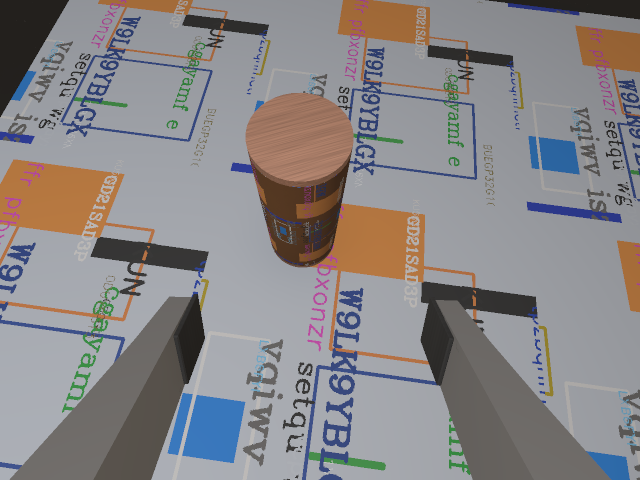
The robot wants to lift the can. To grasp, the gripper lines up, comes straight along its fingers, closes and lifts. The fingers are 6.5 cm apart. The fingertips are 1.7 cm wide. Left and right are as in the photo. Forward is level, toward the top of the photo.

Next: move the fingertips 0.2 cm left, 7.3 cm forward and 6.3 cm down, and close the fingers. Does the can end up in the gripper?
No

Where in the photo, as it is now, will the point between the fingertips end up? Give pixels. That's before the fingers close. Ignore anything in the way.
[308, 199]

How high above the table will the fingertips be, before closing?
10.9 cm
